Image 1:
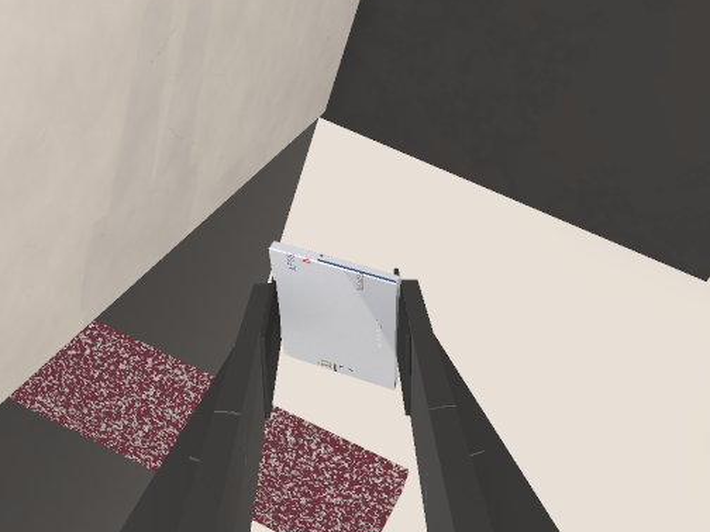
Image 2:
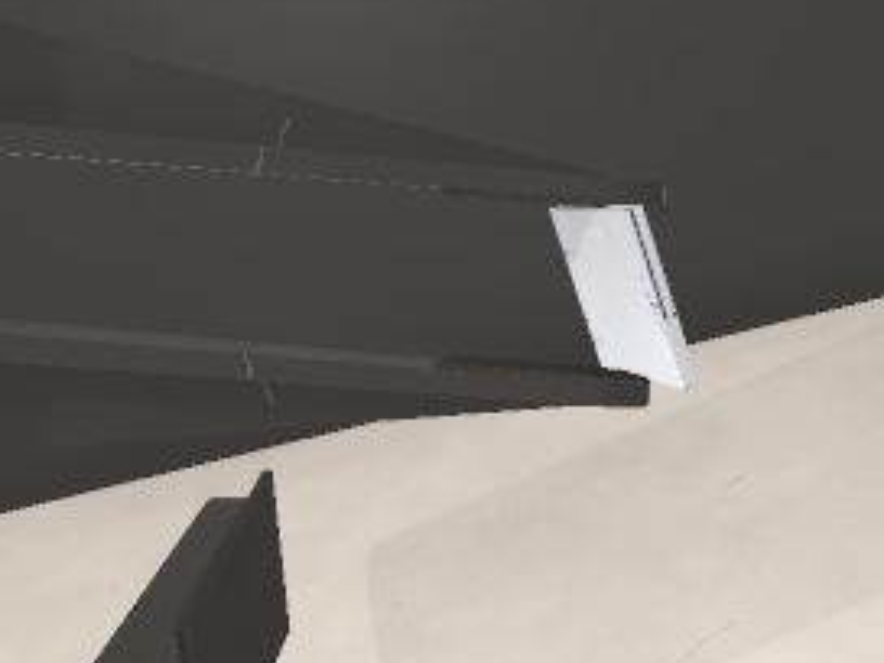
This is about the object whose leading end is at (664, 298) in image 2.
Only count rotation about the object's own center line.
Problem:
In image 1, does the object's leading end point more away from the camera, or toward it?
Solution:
Away
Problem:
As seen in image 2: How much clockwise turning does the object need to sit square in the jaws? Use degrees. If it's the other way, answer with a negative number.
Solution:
23
